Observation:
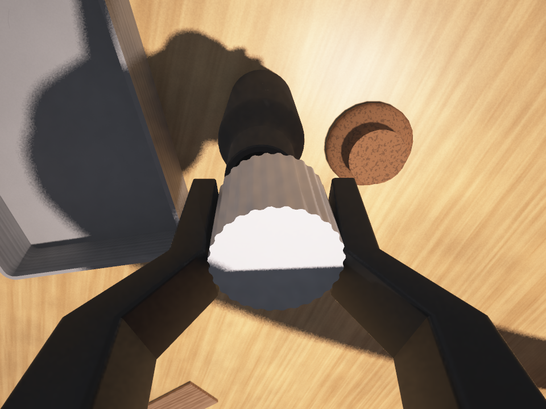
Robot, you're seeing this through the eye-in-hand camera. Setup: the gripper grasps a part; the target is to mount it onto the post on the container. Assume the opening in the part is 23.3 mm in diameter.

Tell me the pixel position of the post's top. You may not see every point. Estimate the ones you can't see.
(261,180)

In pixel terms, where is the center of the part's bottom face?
(271,201)

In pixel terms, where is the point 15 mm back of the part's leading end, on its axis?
(274,236)

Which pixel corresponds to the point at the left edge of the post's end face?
(225,181)

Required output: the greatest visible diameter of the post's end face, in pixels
71

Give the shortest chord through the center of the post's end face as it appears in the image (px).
64

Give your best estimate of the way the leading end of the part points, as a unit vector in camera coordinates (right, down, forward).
[-0.04, -0.53, 0.84]

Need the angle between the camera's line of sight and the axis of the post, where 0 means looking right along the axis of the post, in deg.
26.4

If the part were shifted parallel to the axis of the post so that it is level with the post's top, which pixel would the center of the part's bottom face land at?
(270,179)

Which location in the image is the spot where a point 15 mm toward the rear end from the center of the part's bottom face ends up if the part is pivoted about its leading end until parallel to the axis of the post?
(273,234)

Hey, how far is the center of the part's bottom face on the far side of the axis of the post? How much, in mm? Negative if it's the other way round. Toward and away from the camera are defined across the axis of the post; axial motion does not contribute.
0

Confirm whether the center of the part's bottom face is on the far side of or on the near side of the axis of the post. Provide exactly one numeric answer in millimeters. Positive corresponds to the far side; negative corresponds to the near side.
0

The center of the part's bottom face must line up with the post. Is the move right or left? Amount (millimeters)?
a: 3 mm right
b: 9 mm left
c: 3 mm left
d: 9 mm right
c

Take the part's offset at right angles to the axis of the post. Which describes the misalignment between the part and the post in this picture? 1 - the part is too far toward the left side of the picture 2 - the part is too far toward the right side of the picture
2
